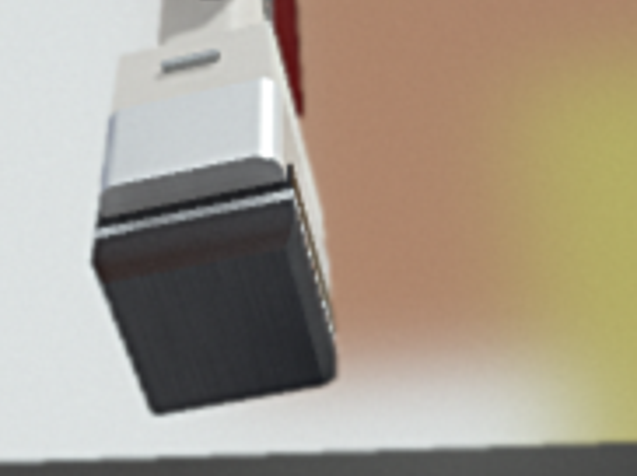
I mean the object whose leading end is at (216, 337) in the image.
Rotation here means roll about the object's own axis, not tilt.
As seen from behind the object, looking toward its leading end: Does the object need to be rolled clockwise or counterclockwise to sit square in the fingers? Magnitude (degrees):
Counterclockwise, 10°

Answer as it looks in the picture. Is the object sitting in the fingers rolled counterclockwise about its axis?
Yes

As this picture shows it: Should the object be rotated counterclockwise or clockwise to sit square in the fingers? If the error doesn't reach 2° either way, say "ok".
Clockwise
